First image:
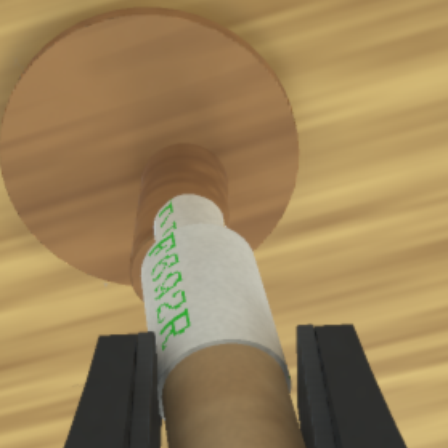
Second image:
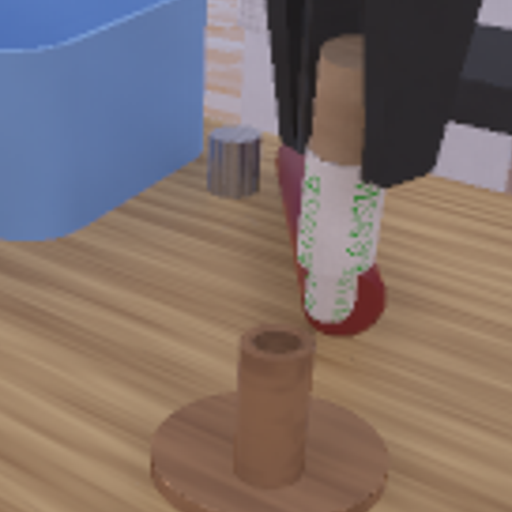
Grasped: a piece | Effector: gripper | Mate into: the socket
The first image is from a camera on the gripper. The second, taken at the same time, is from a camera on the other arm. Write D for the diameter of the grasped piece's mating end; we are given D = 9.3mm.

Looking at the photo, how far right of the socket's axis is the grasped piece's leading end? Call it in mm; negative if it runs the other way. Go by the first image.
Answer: +0.6
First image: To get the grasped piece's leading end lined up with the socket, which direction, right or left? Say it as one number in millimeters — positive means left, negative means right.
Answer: +0.6
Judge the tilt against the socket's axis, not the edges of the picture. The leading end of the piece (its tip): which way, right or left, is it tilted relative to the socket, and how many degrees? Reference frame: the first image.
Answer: Left, 8°
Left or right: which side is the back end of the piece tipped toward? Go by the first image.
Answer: Right
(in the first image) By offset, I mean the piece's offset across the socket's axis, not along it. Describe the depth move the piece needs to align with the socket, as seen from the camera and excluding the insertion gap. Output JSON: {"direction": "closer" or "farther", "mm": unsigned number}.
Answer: {"direction": "farther", "mm": 11.0}
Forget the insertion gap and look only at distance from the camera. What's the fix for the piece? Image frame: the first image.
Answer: Move it away from the camera.
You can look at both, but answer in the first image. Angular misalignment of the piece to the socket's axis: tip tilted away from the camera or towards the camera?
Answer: towards
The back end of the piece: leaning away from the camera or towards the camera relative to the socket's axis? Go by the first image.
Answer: away
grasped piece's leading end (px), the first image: (187,217)
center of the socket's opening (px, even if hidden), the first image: (180,274)
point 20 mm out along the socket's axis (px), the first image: (176,357)
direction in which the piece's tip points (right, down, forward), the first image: [-0.11, -0.49, 0.87]
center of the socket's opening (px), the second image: (277,339)
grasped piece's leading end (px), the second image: (328,311)
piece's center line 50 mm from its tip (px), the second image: (360,59)
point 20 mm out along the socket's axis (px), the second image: (284,242)
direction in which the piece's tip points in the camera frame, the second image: [0.05, 0.71, 0.70]
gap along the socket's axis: 3.6 mm
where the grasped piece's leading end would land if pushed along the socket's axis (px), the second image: (326,327)
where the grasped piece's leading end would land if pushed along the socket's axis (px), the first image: (187,205)
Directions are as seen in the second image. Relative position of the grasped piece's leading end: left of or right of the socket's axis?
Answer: right
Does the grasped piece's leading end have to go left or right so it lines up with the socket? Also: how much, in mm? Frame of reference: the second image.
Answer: left, 9.2 mm
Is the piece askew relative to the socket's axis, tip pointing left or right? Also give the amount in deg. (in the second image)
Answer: left, 1°
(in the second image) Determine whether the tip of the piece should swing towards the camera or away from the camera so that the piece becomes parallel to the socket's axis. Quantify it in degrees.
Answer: towards, 9°
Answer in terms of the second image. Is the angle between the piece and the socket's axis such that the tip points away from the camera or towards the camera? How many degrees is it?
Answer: away, 9°
